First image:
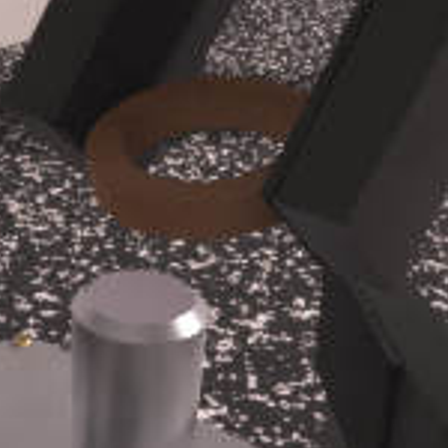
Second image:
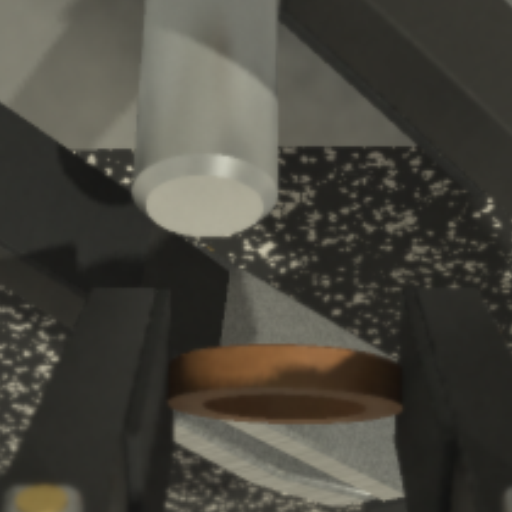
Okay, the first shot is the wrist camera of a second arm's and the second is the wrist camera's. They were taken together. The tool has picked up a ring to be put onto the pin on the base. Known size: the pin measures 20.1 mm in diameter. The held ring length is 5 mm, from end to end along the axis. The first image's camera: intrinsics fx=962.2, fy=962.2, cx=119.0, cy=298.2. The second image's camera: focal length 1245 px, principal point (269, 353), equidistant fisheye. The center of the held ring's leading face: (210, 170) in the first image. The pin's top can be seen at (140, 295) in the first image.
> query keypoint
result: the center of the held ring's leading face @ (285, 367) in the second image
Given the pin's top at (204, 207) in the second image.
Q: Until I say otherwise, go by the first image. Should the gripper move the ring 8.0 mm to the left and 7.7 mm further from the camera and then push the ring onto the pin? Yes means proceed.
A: No. Tilt the ring's rear end 9° to the right and 11° further from the camera, pivoting on its leading end. Then make that move, and slide it straight on.
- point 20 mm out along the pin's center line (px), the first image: (149, 167)
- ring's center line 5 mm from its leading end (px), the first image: (207, 136)
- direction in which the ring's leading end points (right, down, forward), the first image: [0.13, 0.77, 0.63]
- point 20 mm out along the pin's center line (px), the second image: (200, 338)
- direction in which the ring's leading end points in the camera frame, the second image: [0.03, -0.98, 0.19]
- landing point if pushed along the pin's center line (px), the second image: (284, 213)
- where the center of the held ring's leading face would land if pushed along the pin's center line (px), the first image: (194, 327)
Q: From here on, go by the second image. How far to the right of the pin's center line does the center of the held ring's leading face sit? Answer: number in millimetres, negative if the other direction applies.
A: 11.0
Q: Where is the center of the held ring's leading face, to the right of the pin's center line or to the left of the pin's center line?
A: right
